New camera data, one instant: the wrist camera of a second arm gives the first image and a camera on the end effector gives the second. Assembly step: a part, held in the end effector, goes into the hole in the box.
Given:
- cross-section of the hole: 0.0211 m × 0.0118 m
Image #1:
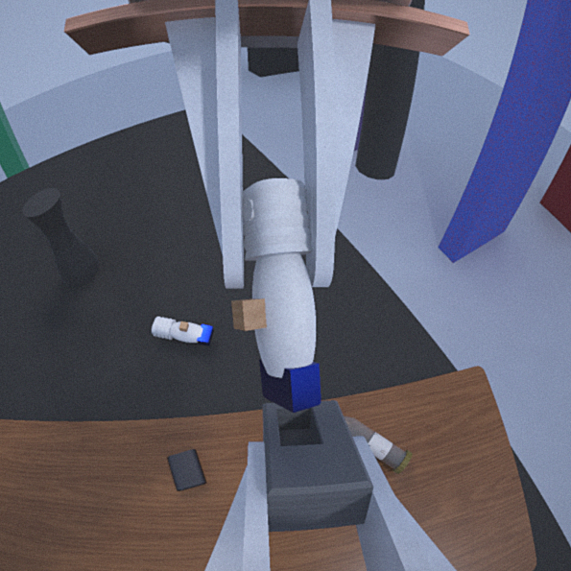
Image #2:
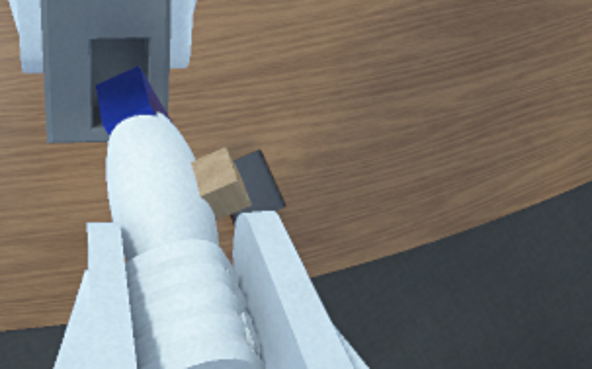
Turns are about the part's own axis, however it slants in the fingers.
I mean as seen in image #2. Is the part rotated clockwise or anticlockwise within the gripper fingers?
Anticlockwise
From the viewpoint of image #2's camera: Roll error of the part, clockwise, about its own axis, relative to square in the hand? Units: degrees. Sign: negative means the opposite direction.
-25
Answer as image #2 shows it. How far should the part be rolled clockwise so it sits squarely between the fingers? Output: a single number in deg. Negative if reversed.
25
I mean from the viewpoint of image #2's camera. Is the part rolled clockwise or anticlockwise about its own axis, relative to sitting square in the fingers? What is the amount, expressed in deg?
25° anticlockwise
